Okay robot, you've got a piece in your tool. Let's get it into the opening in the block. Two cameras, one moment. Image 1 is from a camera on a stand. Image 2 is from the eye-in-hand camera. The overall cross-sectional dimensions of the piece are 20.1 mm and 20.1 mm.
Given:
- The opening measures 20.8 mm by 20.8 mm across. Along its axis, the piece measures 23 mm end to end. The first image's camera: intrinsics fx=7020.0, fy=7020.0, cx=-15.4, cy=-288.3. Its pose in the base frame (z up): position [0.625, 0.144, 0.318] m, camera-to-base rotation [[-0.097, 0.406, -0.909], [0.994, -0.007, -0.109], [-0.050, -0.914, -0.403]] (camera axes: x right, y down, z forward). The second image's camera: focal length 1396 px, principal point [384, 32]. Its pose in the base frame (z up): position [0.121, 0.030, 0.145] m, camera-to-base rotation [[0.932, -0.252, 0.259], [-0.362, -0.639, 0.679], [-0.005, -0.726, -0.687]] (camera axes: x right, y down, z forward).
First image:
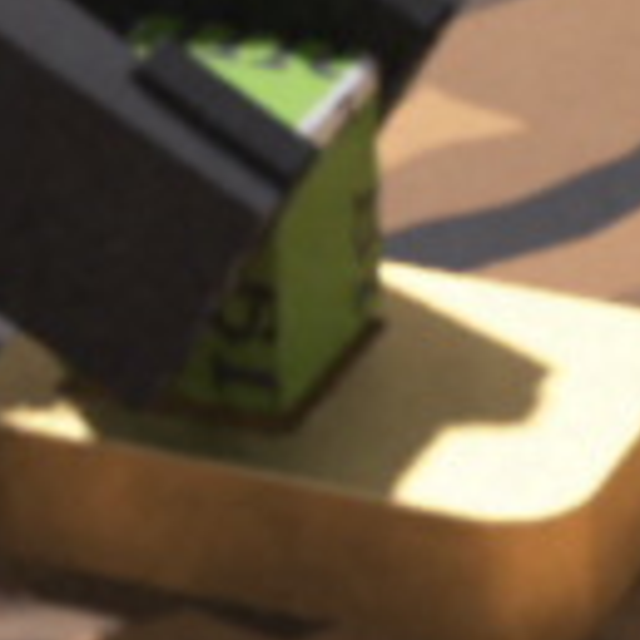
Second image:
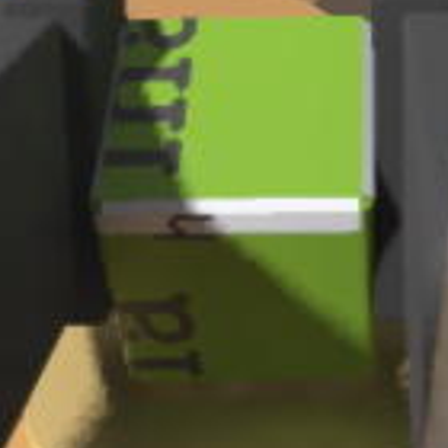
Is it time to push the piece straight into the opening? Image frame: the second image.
Yes. It's lined up and straight, so guide it straight in.
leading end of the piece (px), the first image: [221, 338]
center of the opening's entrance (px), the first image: [222, 355]
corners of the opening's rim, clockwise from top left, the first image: [158, 275], [393, 319], [289, 440], [47, 392]
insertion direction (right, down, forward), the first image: [0.05, 0.91, 0.40]
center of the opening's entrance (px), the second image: [259, 294]
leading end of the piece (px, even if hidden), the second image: [259, 283]
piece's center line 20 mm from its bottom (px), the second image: [241, 126]
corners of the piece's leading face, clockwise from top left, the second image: [161, 200], [367, 197], [368, 375], [138, 379]
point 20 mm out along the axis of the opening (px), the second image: [242, 140]
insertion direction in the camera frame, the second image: [0.01, 0.73, 0.69]
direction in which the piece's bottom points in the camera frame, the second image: [0.01, 0.72, 0.69]
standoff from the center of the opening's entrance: 1.6 mm
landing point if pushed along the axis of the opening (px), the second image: [260, 294]
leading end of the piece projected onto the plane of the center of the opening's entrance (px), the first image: [221, 356]
